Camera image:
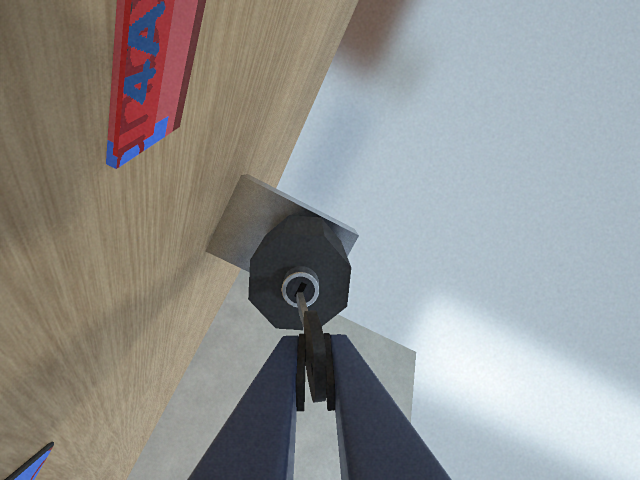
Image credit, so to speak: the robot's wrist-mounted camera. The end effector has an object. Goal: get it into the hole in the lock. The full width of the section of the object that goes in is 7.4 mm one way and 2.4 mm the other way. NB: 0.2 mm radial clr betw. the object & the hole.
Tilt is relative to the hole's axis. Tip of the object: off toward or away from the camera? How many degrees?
Toward, 2.5°
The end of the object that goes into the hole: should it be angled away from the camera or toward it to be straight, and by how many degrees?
Away from the camera, 2.5°
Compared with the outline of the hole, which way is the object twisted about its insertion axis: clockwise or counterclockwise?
It's twisted counterclockwise.
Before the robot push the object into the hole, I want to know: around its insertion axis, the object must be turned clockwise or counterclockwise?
Clockwise
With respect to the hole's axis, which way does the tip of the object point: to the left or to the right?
left
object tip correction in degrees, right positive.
8.4
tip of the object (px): (299, 297)
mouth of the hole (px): (300, 290)
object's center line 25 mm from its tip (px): (307, 326)
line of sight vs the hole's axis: 20.9°
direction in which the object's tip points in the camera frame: [-0.16, -0.25, 0.95]
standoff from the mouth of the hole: 10.2 mm
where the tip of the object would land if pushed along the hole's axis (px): (300, 289)
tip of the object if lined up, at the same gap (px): (299, 298)
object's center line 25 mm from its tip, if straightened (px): (297, 323)
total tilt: 8.8°
